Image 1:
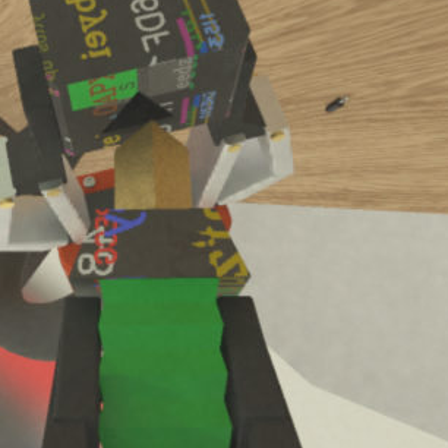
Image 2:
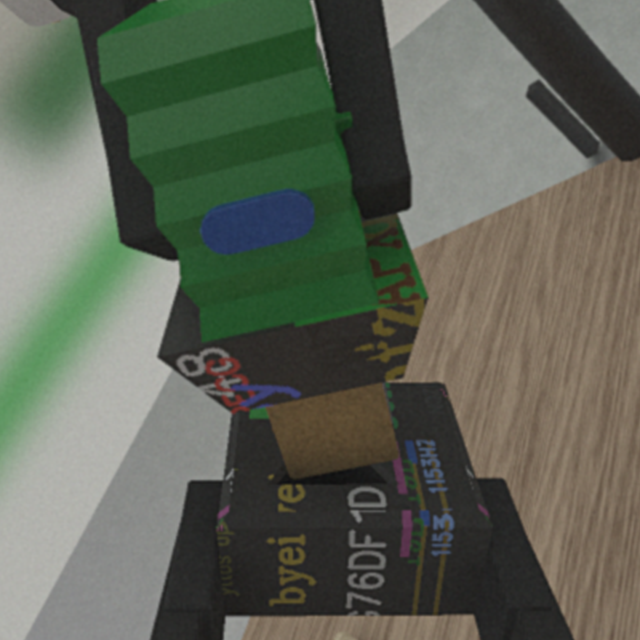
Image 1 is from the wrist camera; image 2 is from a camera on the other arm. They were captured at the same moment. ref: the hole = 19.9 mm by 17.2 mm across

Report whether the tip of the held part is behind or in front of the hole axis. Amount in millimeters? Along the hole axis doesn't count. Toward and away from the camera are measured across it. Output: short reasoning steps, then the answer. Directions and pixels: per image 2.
Image 2: tip at (343, 448), hole at (331, 457)
Image 1: tip at (151, 138), hole at (138, 117)
Let g be the gap along the axis, d the offset away from image 2's camera, and s the offset to the right in image 2
s ≈ 2.1 mm
In image 2 it looks 1.7 mm out along the axis: 0.73 g + 0.68 d - 0.01 s = 1.7
In image 1 it looks 5.9 mm out along the axis: 0.89 g - 0.44 d + 0.09 s = 5.9
Solving: g = 5.0 mm, d = -2.8 mm
Answer: 2.8 mm in front

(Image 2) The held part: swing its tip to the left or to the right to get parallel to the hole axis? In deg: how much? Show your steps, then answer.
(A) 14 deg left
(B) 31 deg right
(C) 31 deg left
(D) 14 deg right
Tip at (343, 448)
50 mm back along its center line: (267, 188)
If it were straight, that would be at (352, 175)
The difference has a component of 84.1 px to the left
At about 7.1 px/mm, that's 84.1 / 7.1 = 11.8 mm
Its back end leans asin(11.8 / 50) = 14° that way, so its tip points to the right
Answer: A

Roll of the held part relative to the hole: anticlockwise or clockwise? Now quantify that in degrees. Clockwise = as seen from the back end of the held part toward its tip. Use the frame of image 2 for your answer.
0 deg

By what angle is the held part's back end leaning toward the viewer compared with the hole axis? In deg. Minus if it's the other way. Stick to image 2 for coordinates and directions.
2
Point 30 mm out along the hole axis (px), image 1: (173, 232)
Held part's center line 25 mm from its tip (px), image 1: (155, 238)
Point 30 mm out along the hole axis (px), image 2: (334, 317)
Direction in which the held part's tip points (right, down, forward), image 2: [0.25, 0.85, 0.47]
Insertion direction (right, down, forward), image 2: [0.01, 0.88, 0.47]
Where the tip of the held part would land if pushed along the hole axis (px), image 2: (342, 469)
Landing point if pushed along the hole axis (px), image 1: (146, 121)
